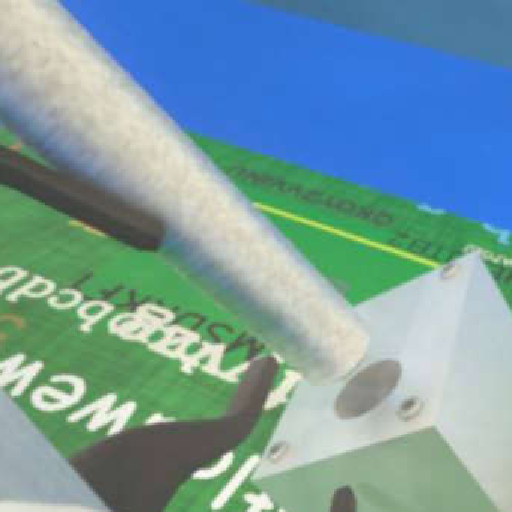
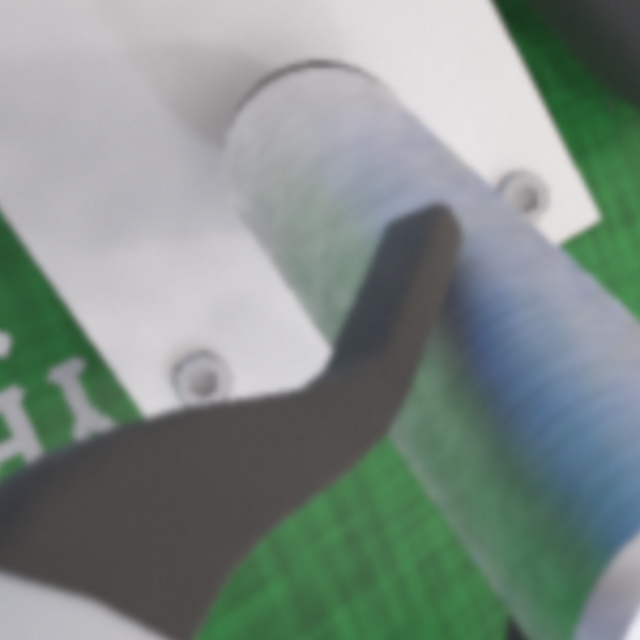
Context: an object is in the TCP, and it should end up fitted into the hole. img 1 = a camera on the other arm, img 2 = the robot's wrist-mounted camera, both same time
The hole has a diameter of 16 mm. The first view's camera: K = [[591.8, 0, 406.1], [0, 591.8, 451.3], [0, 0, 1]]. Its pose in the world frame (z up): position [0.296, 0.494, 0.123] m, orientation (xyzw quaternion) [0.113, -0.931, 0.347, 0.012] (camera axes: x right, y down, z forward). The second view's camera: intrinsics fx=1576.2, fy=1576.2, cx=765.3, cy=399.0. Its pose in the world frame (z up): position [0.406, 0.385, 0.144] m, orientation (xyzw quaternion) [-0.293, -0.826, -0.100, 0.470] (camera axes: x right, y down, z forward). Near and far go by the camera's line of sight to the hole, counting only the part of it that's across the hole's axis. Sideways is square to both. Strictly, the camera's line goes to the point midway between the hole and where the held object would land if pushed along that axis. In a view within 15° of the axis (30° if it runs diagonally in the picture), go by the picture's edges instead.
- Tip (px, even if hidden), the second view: (318, 157)
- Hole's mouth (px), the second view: (324, 156)
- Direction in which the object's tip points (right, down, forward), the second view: [-0.49, -0.44, 0.75]
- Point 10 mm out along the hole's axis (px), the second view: (344, 174)
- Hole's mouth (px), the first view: (367, 388)
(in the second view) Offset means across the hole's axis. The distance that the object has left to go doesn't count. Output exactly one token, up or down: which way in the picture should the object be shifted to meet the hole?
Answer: down
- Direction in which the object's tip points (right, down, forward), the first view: [0.55, 0.47, 0.69]
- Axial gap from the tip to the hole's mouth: 8 mm
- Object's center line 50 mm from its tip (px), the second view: (566, 443)
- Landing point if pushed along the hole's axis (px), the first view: (365, 384)
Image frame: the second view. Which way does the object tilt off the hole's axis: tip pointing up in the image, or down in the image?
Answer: Up
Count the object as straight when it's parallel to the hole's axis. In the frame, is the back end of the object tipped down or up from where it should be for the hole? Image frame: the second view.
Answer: down
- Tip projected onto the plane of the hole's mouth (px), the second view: (304, 144)
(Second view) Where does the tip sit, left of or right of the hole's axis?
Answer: Left
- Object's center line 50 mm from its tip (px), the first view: (103, 134)
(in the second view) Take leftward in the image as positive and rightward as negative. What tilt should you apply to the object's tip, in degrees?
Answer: -6°
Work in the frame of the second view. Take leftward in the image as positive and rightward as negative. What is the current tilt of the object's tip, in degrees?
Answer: 6°
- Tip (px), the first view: (342, 356)
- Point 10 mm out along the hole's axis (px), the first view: (336, 350)
